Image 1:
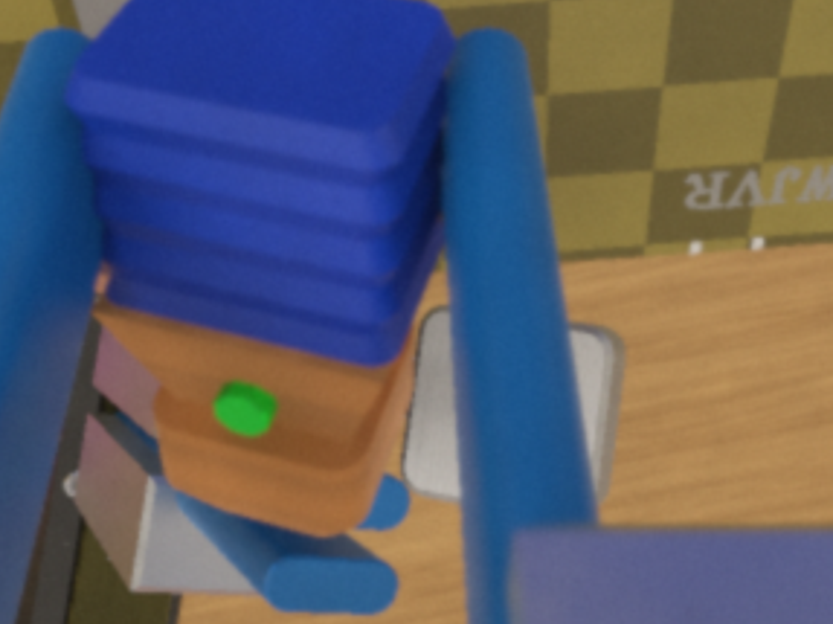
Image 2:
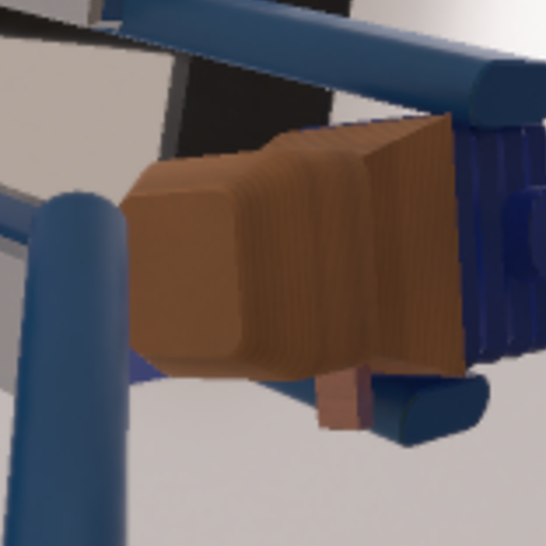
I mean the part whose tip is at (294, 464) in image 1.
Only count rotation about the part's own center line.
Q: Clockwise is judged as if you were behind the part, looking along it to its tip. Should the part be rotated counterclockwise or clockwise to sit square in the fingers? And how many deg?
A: 18° counterclockwise
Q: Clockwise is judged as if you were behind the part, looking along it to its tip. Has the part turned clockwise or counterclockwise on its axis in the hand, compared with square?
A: clockwise
